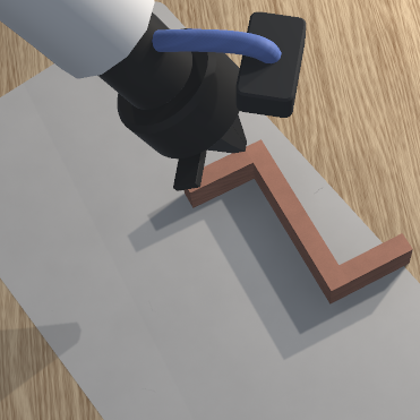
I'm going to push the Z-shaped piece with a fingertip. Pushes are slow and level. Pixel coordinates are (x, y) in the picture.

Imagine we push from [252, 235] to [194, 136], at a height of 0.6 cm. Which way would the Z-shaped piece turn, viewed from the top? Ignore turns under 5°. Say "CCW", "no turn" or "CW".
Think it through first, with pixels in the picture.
In the picture, it goes mostly up.
The center of mass is at [295, 220].
The push's line passes left of the center of mass.
Pushing up, left of the center of mass, turns it clockwise.
Answer: CW
